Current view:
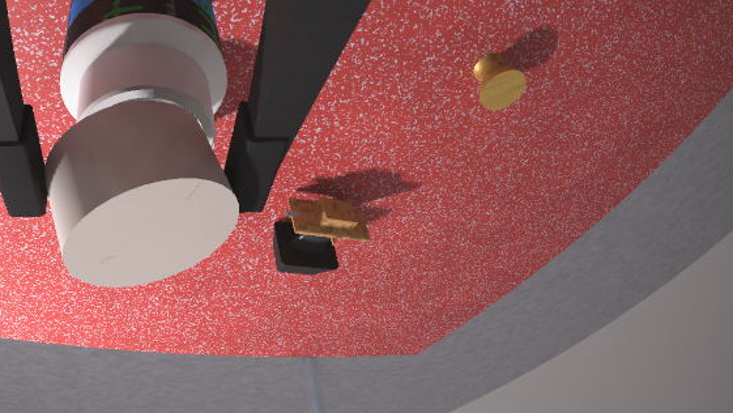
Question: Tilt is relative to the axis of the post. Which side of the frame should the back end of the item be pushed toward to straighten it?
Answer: Left
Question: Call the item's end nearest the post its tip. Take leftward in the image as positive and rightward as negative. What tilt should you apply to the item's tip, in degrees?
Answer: -15°
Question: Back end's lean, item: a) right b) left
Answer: a
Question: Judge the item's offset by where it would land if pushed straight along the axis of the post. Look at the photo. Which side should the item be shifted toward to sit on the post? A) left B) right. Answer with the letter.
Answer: B
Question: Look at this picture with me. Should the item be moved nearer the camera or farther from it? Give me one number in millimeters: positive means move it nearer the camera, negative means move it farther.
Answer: -6.1 mm
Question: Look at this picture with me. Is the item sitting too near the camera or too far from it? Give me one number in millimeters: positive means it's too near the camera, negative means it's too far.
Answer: +6.1 mm
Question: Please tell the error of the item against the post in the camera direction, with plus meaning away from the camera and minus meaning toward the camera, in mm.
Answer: -6.1 mm
